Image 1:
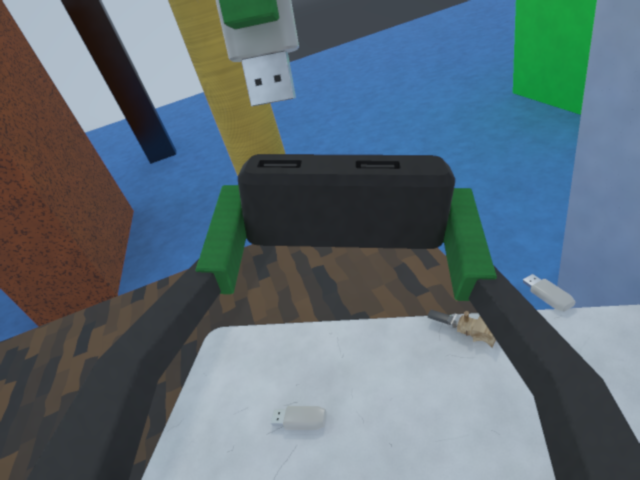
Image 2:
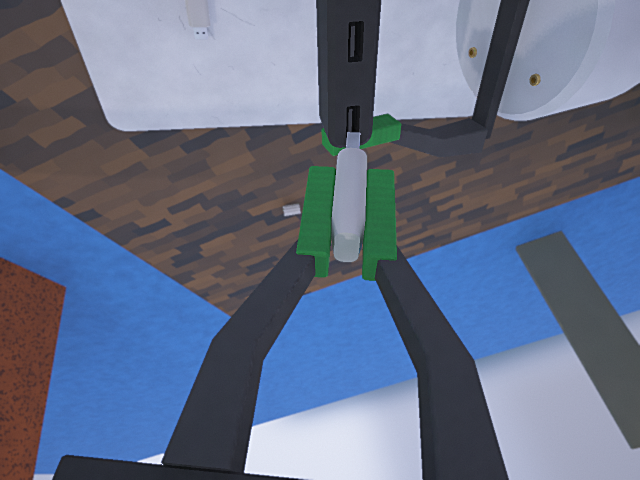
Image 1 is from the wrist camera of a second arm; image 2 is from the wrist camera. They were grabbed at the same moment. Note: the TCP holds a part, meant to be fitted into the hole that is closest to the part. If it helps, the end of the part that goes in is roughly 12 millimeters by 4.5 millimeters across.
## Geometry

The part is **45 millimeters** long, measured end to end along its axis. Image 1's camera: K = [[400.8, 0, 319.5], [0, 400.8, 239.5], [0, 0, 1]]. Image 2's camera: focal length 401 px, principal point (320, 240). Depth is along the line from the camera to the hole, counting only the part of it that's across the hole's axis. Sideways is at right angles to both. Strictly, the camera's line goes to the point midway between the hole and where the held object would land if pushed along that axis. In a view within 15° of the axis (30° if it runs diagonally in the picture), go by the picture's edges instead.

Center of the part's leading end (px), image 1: (274, 102)
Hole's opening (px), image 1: (279, 163)
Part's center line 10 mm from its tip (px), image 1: (266, 63)
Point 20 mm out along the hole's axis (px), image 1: (273, 93)
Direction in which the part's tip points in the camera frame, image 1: [0.17, 0.93, 0.33]
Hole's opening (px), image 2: (352, 121)
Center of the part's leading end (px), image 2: (352, 145)
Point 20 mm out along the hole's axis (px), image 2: (366, 147)
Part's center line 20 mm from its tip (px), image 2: (350, 185)
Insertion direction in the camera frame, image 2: [-0.17, -0.66, 0.73]
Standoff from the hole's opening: 16.5 mm
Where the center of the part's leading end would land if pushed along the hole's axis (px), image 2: (342, 124)
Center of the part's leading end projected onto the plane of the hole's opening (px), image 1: (278, 158)
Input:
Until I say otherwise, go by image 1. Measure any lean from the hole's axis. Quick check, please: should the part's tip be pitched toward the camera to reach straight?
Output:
No
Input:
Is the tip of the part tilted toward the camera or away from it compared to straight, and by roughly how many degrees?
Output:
Toward the camera, 17°
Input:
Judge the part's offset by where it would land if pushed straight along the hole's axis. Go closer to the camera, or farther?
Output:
Closer.
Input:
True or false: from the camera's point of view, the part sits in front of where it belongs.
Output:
False
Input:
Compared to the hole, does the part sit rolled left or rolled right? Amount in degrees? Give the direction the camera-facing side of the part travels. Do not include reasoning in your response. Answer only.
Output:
0°
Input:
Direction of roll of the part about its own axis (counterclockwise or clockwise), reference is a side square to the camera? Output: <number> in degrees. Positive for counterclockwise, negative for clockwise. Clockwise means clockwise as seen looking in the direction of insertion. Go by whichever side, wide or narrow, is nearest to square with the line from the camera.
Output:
-11
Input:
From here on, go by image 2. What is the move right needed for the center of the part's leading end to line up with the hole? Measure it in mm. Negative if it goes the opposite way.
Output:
3.9
